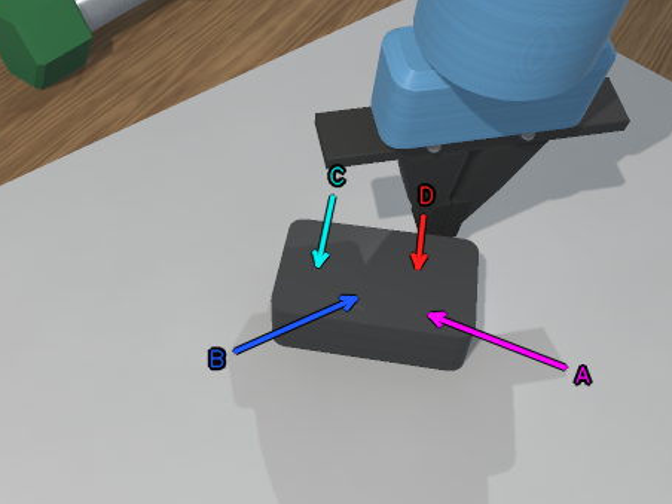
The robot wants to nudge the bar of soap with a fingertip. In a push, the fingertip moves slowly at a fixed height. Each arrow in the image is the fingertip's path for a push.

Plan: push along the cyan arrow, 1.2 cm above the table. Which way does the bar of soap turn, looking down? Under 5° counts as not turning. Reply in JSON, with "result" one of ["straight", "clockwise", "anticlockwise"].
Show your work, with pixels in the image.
The push goes from (332, 197) to (318, 265).
In the image, it goes mostly down.
The center of mass is at (374, 292).
The push's line passes left of the center of mass.
Pushing down, left of the center of mass, turns it counterclockwise.
Answer: {"result": "anticlockwise"}
